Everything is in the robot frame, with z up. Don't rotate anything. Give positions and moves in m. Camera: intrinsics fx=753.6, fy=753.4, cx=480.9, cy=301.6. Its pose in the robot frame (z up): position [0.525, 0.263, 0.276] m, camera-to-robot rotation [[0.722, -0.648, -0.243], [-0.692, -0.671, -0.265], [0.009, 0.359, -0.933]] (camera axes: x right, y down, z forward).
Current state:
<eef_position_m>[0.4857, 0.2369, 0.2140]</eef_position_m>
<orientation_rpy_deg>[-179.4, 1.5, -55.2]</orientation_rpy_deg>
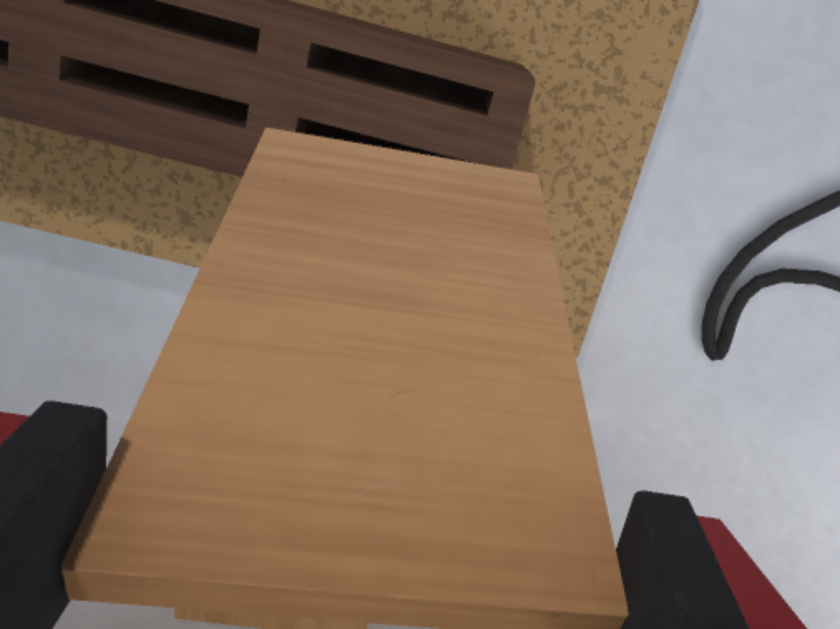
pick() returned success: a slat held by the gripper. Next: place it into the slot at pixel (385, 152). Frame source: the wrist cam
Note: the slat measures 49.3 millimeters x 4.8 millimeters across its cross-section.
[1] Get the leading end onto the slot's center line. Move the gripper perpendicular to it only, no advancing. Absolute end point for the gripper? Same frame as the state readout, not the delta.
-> [0.4685, 0.2372, 0.2140]
